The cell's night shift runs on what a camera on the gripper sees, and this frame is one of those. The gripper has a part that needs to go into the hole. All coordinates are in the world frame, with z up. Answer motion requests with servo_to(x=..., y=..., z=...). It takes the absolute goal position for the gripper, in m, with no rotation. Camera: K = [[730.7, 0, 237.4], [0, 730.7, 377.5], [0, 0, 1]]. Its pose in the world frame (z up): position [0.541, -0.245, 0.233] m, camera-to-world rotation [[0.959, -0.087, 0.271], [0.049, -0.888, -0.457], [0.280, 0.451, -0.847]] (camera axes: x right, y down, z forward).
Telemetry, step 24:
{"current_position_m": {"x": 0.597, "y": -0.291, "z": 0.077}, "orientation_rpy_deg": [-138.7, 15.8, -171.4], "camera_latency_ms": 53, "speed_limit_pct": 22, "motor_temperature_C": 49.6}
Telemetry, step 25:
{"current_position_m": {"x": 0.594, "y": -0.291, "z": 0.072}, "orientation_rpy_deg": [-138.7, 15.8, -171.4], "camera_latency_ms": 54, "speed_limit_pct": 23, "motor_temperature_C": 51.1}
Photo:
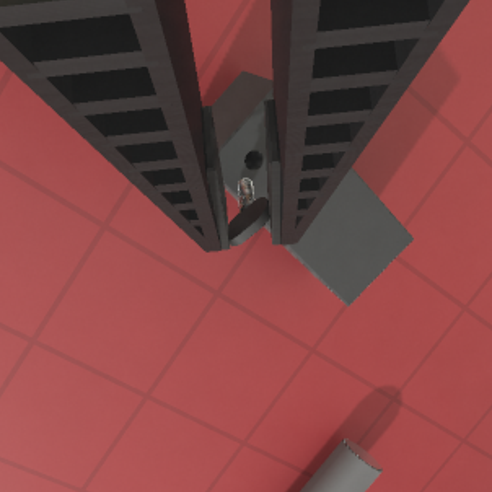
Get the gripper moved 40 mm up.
servo_to(x=0.594, y=-0.291, z=0.112)
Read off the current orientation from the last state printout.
[-138.7, 15.8, -171.4]
